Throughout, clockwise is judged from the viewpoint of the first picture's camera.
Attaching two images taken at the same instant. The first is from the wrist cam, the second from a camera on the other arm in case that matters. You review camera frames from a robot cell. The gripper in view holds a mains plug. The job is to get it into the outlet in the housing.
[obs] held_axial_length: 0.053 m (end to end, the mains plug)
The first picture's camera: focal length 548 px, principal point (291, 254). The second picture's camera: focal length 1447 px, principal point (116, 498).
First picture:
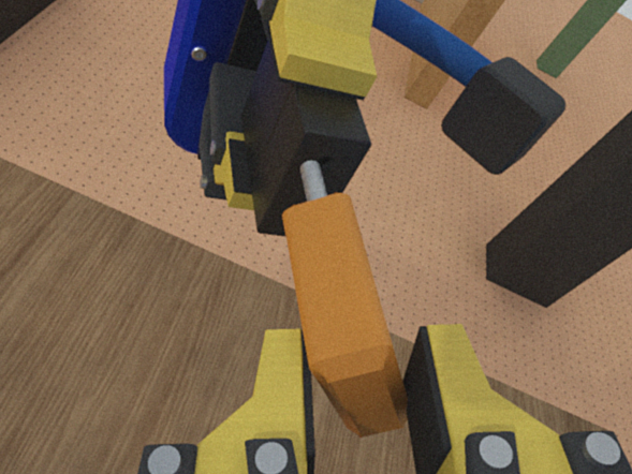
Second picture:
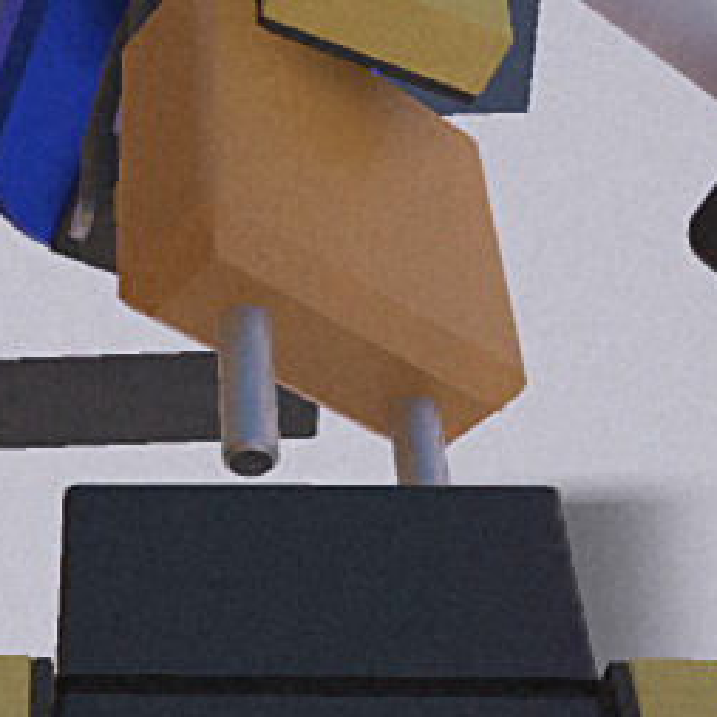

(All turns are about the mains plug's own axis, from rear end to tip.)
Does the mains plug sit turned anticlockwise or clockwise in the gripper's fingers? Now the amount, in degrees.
14° anticlockwise
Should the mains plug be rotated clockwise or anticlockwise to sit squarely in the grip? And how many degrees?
14° clockwise
